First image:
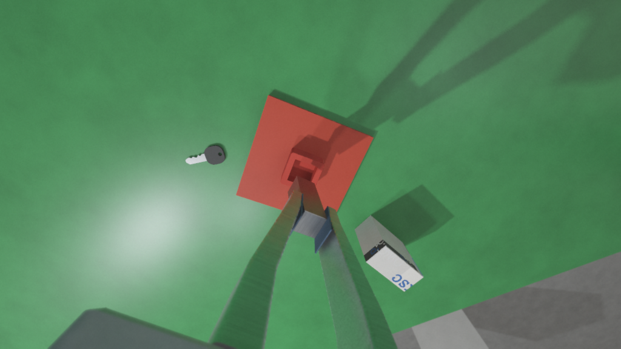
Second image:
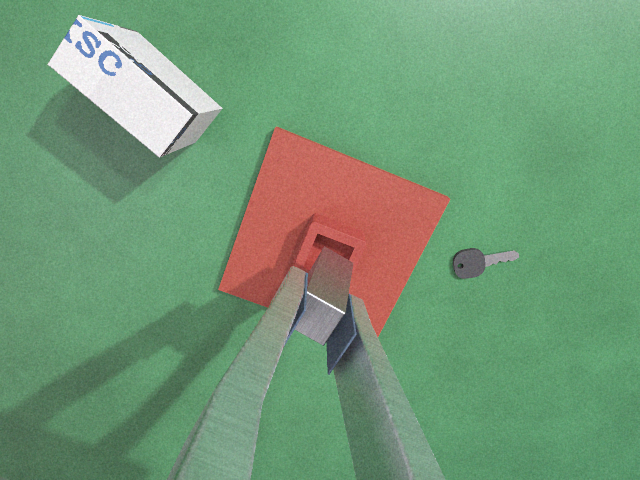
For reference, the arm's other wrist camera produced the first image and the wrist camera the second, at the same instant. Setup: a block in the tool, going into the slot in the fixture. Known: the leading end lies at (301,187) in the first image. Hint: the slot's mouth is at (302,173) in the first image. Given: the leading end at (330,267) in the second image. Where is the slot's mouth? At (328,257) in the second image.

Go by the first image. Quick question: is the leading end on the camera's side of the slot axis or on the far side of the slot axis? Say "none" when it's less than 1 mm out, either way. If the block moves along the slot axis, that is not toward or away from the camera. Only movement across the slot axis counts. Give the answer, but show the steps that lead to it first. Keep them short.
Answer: The first image: leading end at (301,187), slot at (302,173)
The second image: leading end at (330,267), slot at (328,257)
Let g be the gap along the axis, d the offset away from the first image's camera, and s the offset to the right in the first image
s ≈ -1.3 mm
In the first image it looks 12.5 mm out along the axis: 0.36 g + 0.93 d + 0.01 s = 12.5
In the second image it looks 5.4 mm out along the axis: 0.38 g - 0.92 d = 5.4
Solving: g = 24.2 mm, d = 4.1 mm
=> Far side

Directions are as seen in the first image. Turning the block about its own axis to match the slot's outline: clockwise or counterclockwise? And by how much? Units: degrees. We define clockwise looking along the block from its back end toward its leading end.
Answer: 7° counterclockwise

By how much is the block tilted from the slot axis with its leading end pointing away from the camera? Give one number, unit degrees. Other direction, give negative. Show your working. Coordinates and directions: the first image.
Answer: If it were straight, the block would be seen about 25° from end-on
It's seen about 28° from end-on
Its back end leans 28 - 25 = 3° away from the camera, so its leading end points towards the camera
=> -3
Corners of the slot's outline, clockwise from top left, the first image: (295,159), (317,167), (309,187), (287,180)
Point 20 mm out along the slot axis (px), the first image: (302,181)
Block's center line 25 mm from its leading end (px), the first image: (304,201)
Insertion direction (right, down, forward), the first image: [-0.03, -0.37, 0.93]
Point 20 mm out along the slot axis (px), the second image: (328,271)
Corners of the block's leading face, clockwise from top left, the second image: (324,245), (353,262), (337,289), (308,272)
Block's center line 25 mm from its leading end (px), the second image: (325,286)
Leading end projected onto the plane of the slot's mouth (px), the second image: (330,251)
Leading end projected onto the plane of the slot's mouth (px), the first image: (301,177)
